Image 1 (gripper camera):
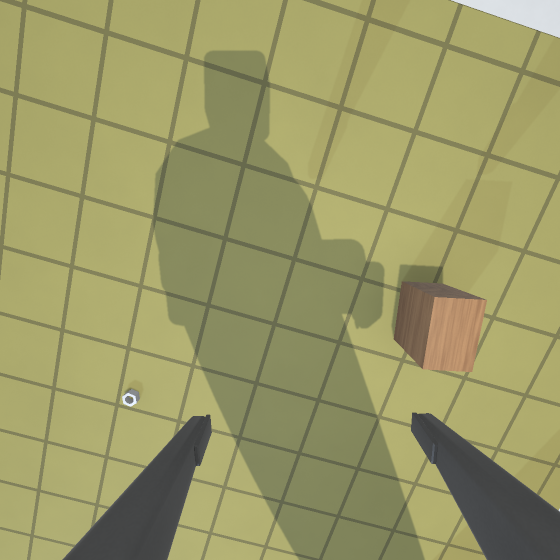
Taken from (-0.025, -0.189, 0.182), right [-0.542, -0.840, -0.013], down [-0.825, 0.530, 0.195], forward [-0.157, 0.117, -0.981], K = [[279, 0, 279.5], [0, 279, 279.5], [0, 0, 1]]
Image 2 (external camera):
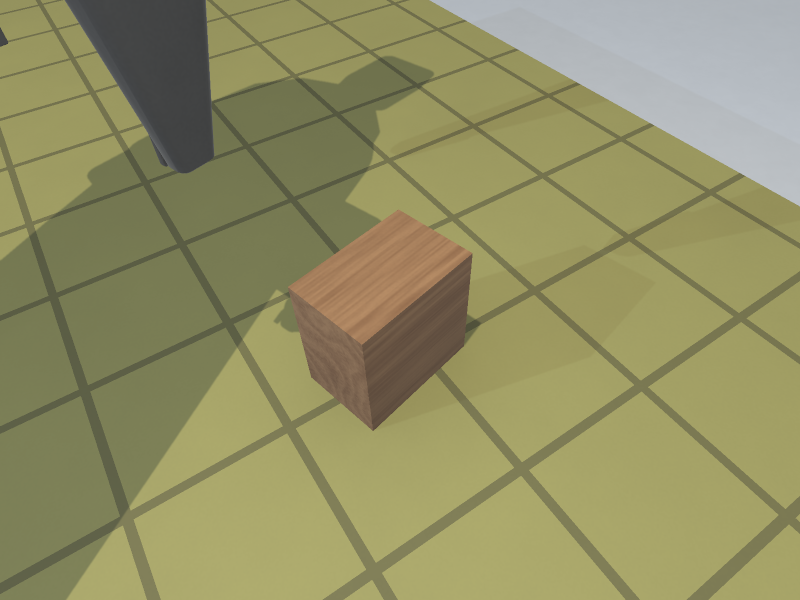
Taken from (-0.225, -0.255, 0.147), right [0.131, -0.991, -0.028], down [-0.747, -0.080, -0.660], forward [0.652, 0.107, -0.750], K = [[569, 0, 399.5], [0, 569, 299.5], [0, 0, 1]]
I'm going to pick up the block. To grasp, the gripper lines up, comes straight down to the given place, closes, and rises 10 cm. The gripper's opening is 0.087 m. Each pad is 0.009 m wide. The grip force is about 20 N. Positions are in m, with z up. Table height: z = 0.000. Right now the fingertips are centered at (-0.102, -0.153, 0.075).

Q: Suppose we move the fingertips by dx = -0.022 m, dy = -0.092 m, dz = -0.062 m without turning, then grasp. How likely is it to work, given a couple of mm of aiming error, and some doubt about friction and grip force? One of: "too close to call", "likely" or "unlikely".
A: likely

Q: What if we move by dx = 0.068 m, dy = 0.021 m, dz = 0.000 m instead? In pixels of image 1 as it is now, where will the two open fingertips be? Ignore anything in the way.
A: (74, 323) and (286, 319)

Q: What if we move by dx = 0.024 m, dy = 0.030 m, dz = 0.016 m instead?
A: (101, 443) and (328, 440)

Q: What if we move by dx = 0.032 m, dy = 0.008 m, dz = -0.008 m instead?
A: (160, 365) and (353, 362)

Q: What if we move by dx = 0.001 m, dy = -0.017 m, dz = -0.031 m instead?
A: (250, 367) and (412, 365)
